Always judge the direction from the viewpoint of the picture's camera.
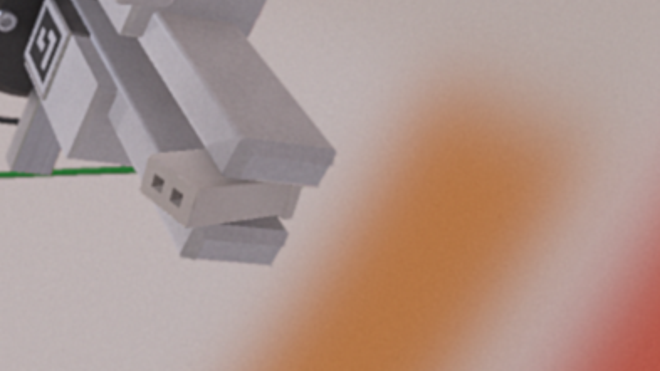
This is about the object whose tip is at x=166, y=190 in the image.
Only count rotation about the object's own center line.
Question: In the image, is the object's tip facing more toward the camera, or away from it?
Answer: toward
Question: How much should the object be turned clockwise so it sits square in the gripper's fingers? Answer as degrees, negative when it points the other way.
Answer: 12
